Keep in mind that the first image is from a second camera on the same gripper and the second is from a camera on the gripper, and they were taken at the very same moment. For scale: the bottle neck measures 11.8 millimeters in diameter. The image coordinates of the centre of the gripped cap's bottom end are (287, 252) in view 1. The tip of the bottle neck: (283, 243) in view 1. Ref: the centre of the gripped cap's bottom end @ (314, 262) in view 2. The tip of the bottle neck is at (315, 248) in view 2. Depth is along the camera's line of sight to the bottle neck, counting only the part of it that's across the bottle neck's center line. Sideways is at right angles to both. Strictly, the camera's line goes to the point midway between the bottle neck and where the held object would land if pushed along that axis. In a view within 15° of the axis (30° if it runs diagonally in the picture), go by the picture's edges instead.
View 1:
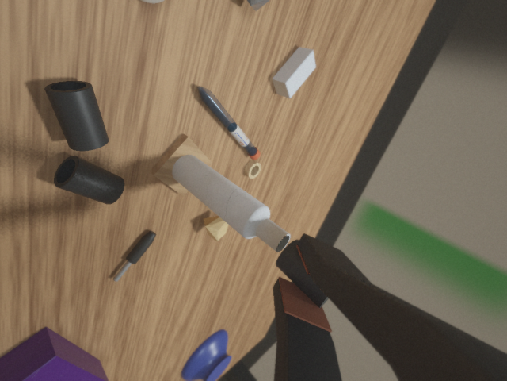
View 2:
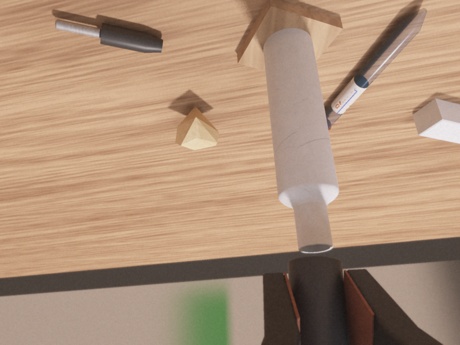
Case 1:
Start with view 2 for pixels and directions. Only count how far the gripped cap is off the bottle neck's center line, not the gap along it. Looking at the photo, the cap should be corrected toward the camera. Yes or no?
No

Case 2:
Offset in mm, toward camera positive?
3 mm

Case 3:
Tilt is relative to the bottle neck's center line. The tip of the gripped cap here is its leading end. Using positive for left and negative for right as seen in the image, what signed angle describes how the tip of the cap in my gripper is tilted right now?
-4°

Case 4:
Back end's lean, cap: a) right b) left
b
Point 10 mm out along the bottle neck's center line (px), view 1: (299, 255)
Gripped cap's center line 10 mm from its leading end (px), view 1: (302, 266)
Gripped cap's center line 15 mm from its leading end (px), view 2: (317, 310)
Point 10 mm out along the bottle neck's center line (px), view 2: (319, 278)
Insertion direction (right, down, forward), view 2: [-0.04, -0.90, 0.44]
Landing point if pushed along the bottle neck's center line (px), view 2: (312, 246)
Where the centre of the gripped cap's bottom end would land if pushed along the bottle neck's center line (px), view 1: (279, 246)
